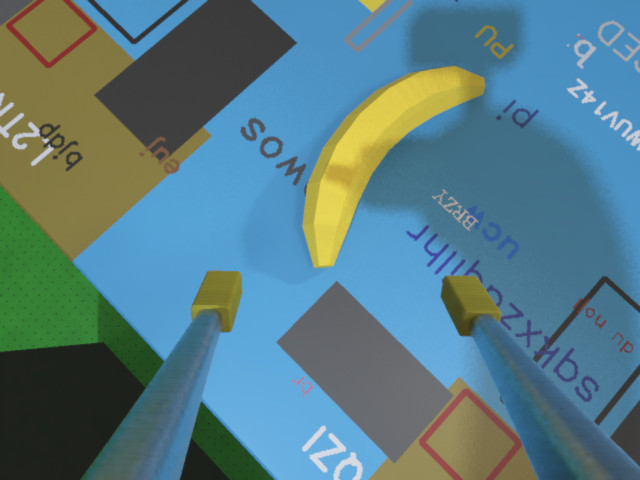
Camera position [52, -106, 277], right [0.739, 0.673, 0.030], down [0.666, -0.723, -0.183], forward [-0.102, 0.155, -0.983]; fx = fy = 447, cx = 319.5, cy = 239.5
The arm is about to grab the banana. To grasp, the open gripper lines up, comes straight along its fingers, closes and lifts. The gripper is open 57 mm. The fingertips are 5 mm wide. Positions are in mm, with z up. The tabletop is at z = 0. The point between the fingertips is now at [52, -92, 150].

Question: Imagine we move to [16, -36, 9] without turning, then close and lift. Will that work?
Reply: Yes.
